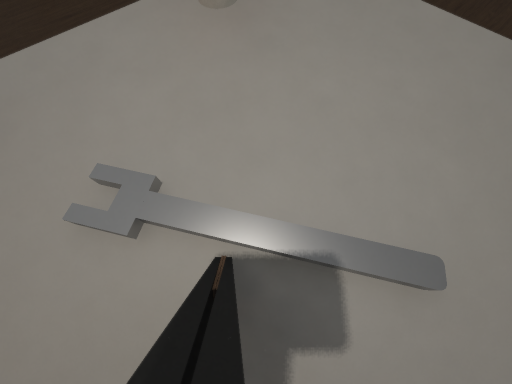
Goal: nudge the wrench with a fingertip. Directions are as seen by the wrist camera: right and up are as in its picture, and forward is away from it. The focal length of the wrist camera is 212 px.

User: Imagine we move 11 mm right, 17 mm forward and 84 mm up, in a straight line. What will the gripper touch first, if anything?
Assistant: The wrench

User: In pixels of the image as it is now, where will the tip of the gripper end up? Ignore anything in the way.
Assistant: (243, 137)

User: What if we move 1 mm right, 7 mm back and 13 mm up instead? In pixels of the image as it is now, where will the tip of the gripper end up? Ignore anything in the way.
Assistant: (225, 247)

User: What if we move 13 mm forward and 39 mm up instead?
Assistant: (227, 202)

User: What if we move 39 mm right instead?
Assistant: (286, 265)

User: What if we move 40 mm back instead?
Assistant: (210, 297)

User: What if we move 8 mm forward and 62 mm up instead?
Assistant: (226, 168)
